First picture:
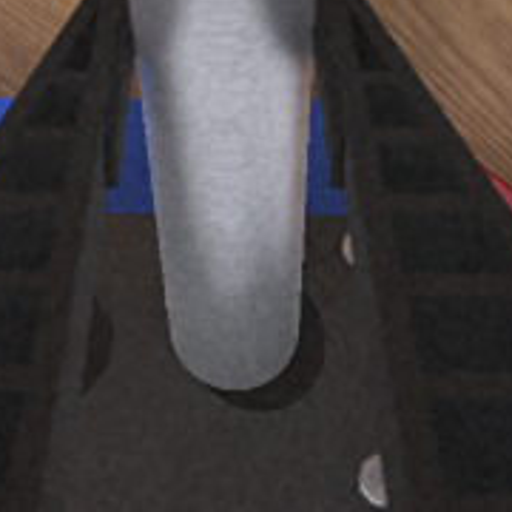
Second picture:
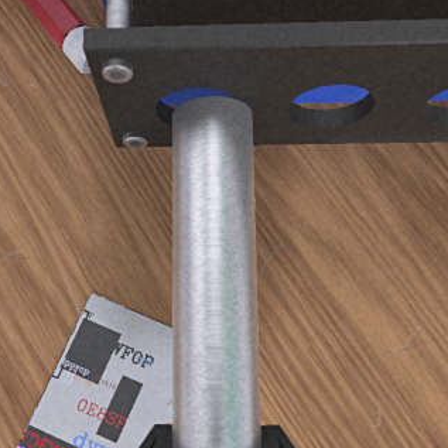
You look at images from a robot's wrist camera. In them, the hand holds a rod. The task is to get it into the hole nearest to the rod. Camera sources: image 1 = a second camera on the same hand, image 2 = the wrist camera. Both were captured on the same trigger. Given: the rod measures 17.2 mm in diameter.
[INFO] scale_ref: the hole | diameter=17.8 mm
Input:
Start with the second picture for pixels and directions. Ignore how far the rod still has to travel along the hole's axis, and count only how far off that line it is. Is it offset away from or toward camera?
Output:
Away
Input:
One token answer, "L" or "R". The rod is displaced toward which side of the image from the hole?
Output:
R
